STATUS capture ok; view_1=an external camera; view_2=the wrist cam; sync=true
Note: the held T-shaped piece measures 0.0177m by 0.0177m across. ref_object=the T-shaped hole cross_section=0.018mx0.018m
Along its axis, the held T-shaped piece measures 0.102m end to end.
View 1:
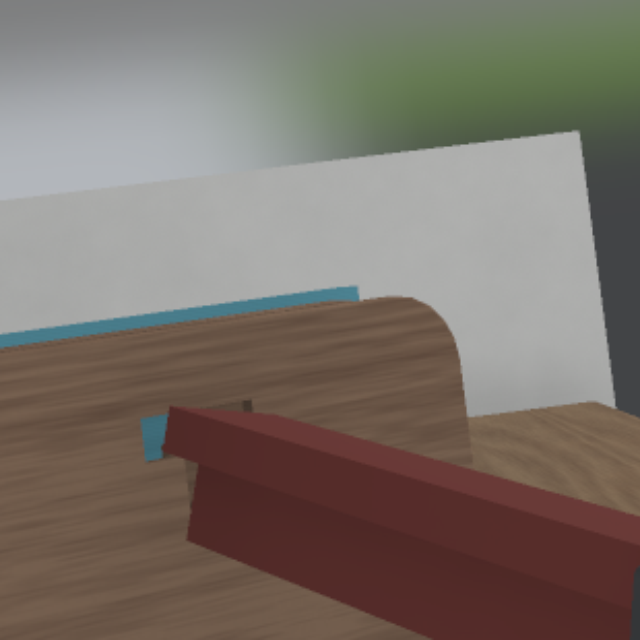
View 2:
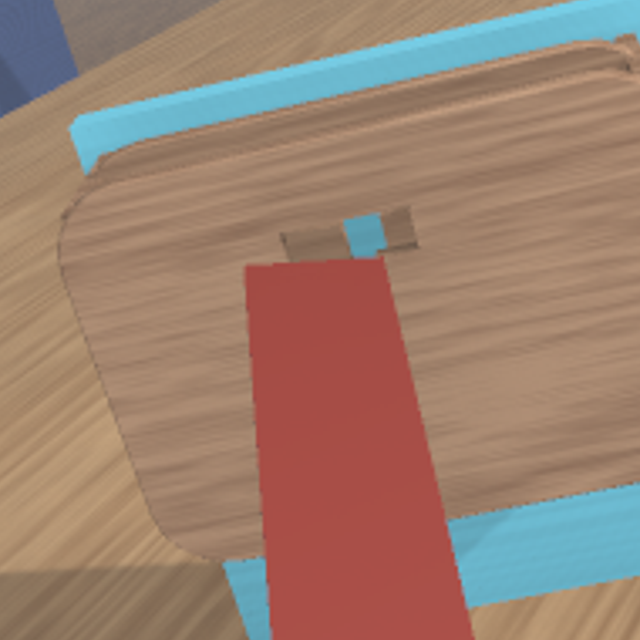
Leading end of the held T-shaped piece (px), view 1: (208, 473)
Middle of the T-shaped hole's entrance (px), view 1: (204, 471)
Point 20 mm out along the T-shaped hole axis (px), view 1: (273, 478)
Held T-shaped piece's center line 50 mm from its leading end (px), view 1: (457, 558)
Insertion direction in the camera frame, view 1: [-0.51, 0.11, 0.85]
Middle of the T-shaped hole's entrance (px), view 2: (360, 279)
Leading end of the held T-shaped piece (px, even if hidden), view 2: (315, 314)
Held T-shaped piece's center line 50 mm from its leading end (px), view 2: (354, 577)
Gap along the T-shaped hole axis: 11.5 mm
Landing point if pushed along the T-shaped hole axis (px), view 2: (320, 280)
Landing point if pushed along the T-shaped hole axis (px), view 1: (170, 469)

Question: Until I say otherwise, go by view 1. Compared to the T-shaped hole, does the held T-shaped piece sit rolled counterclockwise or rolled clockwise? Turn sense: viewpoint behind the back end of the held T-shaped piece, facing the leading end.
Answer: Clockwise

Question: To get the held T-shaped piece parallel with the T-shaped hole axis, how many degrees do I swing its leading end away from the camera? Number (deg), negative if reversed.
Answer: 8

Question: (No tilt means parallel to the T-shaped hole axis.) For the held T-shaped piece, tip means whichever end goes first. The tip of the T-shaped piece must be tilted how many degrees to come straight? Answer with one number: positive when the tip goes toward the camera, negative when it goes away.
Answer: -8°

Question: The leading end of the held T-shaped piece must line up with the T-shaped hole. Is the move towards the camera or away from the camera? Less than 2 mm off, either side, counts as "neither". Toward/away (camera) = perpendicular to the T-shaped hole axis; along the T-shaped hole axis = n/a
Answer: Away

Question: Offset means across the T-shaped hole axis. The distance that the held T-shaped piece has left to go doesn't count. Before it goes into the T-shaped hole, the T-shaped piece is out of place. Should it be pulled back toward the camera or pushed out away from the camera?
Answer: Pushed out

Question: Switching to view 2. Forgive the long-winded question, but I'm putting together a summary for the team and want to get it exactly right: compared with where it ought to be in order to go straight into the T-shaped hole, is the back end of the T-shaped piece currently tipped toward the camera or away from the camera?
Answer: Away

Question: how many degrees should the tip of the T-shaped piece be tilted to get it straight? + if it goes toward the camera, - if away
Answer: -7°
